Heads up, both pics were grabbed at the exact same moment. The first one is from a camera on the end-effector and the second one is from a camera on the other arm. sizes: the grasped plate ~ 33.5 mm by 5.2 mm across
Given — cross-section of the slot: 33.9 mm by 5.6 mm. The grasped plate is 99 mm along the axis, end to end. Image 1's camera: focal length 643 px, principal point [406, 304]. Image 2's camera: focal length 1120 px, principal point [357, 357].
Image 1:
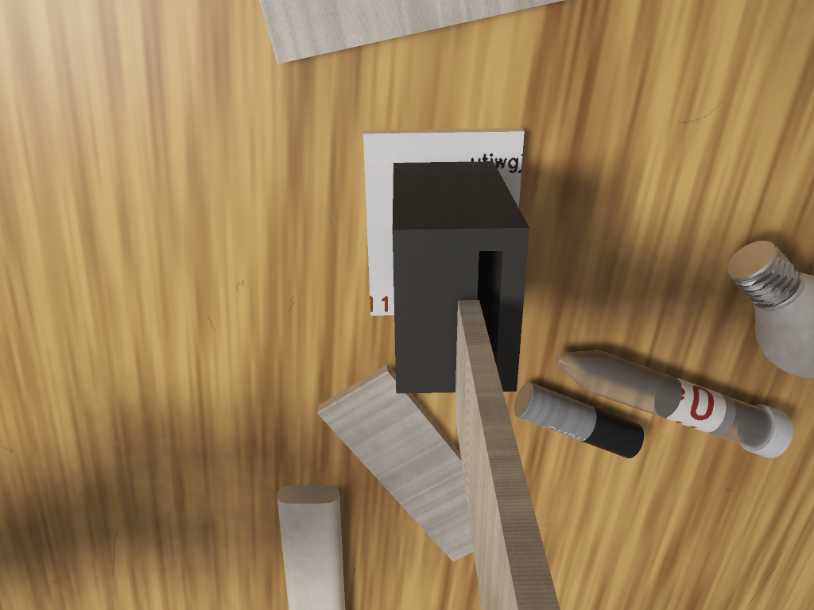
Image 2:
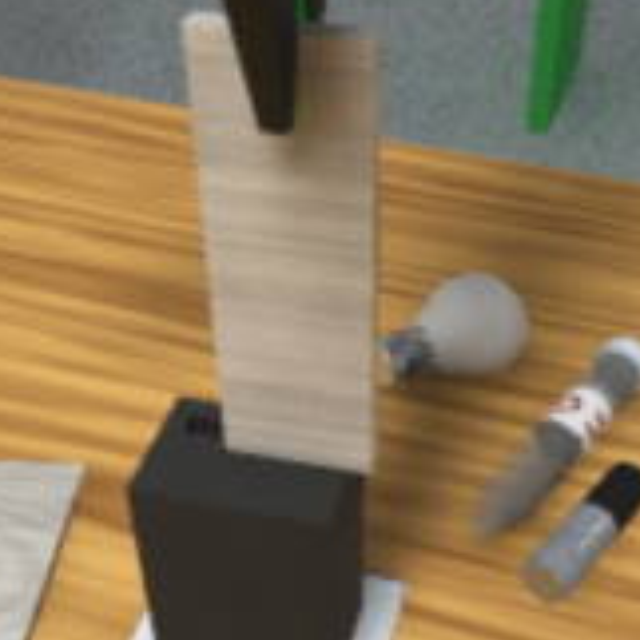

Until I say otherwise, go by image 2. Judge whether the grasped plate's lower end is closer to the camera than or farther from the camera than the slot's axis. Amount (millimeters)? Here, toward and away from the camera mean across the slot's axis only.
8.8 mm closer
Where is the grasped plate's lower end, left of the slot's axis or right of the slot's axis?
Right
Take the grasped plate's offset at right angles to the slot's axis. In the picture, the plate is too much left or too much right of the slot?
Too much right
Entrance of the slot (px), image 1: [487, 314]
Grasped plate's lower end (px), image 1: [466, 358]
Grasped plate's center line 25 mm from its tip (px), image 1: [477, 418]
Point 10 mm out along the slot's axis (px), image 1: [493, 334]
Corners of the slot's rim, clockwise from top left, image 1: [479, 251], [502, 250], [495, 371], [474, 372]
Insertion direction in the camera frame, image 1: [-0.01, -0.45, 0.89]
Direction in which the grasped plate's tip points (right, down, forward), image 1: [-0.01, -0.45, 0.89]
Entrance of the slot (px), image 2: [257, 434]
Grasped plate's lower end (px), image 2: [301, 453]
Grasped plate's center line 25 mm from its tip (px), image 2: [296, 366]
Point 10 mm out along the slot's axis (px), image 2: [254, 401]
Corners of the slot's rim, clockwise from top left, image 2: [192, 415], [332, 438], [325, 455], [183, 431]
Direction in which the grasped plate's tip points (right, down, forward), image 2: [0.00, 0.78, 0.62]
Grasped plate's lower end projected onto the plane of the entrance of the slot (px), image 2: [301, 458]
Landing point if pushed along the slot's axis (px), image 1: [465, 355]
